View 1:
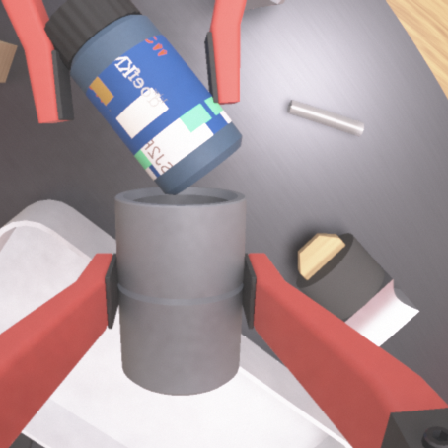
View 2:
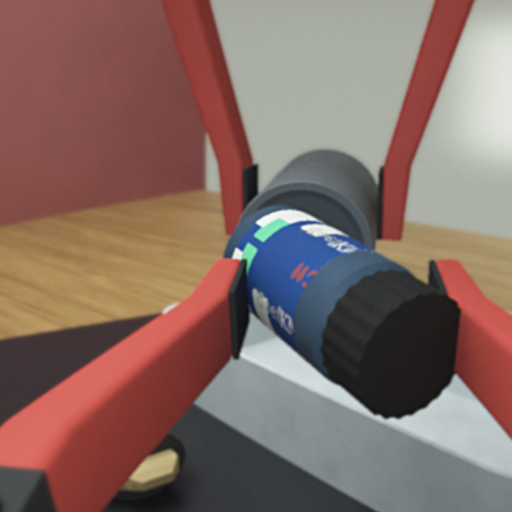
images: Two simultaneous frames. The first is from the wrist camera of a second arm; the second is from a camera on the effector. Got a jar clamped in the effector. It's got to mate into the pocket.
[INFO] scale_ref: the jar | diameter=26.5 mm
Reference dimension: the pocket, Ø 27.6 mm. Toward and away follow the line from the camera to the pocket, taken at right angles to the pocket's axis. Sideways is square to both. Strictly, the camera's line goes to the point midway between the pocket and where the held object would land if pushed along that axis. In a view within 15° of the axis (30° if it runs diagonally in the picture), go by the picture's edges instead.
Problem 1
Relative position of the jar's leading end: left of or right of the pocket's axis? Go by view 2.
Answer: left
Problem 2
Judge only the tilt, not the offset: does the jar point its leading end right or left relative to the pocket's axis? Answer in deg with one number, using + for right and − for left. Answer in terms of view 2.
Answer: -34
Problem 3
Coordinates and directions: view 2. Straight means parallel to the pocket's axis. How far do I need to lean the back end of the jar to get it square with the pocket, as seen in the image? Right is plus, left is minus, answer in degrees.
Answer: -34°
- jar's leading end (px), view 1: (207, 170)
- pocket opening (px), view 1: (180, 195)
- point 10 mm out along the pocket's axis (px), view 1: (180, 158)
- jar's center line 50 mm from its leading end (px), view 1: (95, 30)
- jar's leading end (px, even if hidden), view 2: (269, 255)
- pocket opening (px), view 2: (302, 250)
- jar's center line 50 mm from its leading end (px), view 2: (390, 340)
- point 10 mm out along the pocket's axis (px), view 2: (296, 263)
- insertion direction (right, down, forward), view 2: [0.09, -0.37, 0.93]
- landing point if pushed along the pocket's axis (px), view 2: (274, 247)
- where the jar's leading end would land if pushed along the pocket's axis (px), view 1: (207, 195)
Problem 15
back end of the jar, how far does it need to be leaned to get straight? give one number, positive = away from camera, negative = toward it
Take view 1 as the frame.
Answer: -3°
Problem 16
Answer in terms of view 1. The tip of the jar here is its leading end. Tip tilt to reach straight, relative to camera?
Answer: 3° away from the camera.
